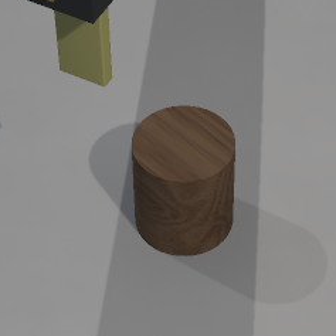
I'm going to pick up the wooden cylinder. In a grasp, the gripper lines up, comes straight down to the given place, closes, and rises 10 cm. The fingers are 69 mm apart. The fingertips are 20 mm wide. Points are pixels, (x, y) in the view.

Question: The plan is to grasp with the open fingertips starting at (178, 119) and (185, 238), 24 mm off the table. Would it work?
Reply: Yes
